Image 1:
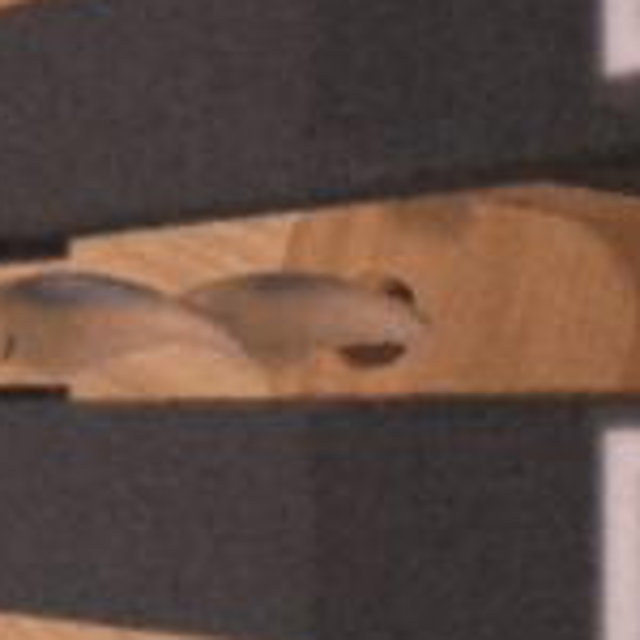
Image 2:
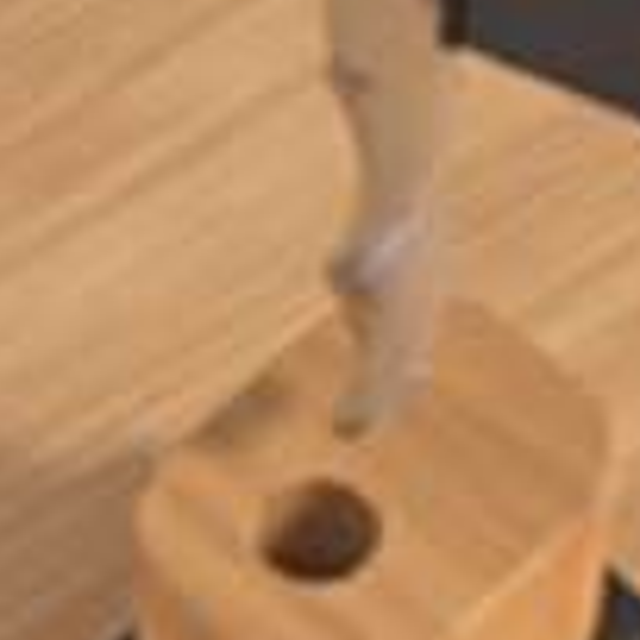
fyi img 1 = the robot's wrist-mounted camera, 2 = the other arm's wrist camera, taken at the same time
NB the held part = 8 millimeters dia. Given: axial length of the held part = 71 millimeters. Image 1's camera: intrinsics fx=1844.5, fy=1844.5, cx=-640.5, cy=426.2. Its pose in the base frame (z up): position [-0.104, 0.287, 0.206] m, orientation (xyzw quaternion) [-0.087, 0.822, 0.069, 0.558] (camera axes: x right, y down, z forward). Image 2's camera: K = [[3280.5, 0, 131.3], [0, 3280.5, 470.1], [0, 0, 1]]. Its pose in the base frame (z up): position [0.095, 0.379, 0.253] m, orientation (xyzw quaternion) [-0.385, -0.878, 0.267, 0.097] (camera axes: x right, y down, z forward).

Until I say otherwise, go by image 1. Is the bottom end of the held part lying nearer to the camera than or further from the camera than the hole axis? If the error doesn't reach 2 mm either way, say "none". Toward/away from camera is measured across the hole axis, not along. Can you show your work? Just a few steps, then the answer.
Image 1: leading end at (391, 319), hole at (369, 318)
Image 2: leading end at (377, 399), hole at (315, 528)
Let g be the gap along the axis, d the offset away from image 1's camera, and s the offset downward in image 1
s ≈ 0.1 mm
In image 1 it looks -1.5 mm out along the axis: 0.64 g + 0.77 d = -1.5
In image 2 it looks 8.5 mm out along the axis: 0.53 g - 0.73 d - 0.44 s = 8.5
Solving: g = 6.3 mm, d = -7.2 mm
Final answer: Nearer
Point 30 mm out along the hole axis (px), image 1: (89, 316)
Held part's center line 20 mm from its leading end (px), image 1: (189, 323)
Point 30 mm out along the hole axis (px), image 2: (322, 254)
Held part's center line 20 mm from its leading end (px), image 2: (385, 225)
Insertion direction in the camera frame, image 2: [0.03, 0.54, 0.84]
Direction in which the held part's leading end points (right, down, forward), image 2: [0.04, 0.50, 0.86]
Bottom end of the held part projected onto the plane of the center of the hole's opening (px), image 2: (374, 452)
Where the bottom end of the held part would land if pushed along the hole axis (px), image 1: (447, 320)
